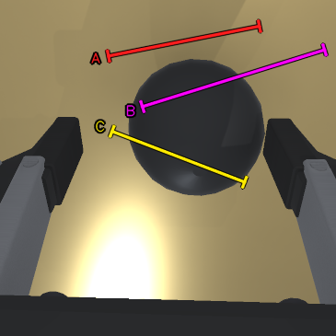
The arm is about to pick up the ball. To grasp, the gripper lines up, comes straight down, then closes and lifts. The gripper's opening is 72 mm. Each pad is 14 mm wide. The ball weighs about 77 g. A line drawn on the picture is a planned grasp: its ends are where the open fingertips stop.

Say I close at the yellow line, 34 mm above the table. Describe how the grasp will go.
It's held firmly, and lifts cleanly.
